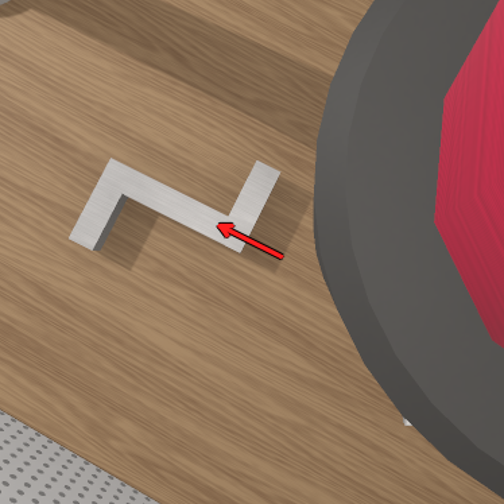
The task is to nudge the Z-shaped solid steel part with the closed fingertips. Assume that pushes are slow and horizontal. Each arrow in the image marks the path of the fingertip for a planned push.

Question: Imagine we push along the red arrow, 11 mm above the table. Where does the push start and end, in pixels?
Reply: From (281, 256) to (220, 225)

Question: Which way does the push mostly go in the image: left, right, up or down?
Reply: left

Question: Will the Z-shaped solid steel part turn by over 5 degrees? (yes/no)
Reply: no
